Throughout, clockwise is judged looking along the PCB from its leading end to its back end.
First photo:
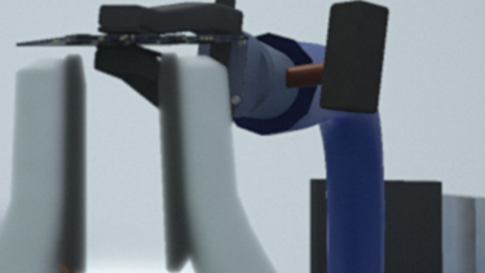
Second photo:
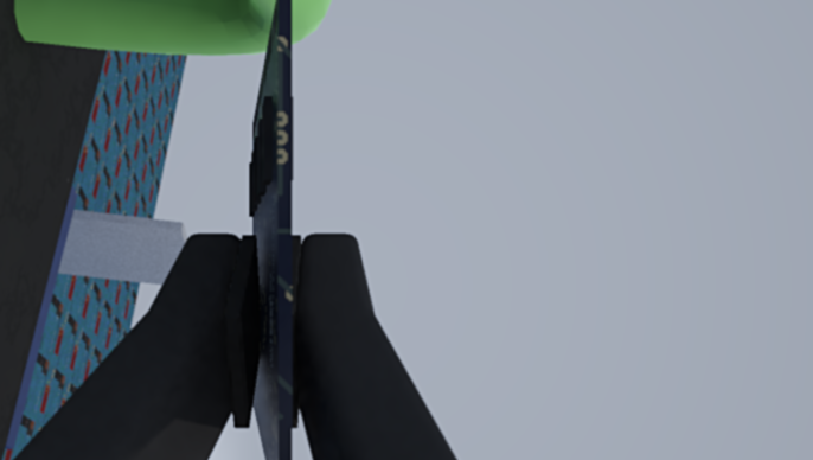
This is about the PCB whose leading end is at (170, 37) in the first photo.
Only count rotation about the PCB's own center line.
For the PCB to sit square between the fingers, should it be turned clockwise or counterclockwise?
Clockwise
